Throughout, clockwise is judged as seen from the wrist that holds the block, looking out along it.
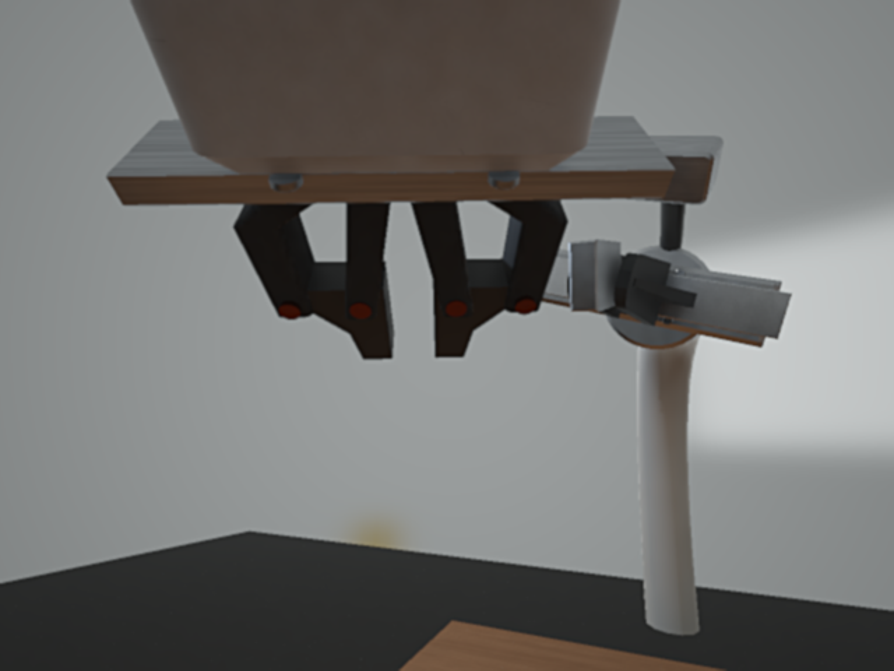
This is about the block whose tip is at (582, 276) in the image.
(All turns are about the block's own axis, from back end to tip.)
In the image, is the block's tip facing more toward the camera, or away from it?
Toward
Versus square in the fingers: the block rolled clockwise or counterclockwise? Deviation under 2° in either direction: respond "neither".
Clockwise
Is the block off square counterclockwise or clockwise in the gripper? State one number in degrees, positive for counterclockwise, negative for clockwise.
-13
